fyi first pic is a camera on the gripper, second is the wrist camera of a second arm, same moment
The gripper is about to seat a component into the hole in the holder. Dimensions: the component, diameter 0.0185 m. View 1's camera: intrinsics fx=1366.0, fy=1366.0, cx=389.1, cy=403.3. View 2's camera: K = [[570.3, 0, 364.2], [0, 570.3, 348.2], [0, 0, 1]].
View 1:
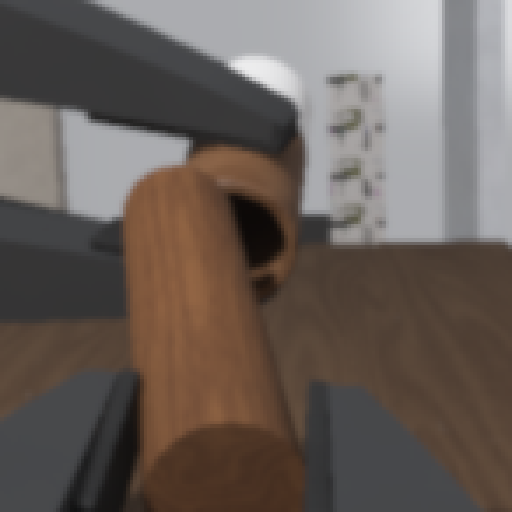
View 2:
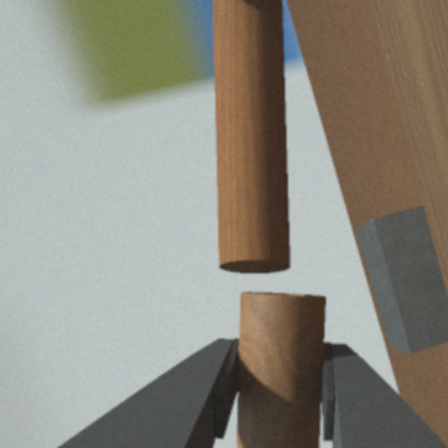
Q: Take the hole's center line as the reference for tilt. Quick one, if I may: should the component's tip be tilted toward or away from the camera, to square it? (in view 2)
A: Away

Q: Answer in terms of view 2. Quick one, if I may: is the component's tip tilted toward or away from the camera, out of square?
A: Toward

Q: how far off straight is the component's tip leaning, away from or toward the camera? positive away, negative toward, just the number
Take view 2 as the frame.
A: -10°

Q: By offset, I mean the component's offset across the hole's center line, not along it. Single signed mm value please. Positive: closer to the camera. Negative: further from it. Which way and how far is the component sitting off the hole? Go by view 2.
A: 8

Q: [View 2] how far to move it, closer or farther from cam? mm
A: farther, 8 mm

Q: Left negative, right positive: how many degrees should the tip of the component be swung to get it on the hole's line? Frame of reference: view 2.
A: -3°

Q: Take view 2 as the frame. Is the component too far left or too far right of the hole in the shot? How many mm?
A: Left, 8 mm

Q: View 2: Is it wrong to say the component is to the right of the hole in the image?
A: Yes

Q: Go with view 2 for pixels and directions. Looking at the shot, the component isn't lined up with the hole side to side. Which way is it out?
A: Left
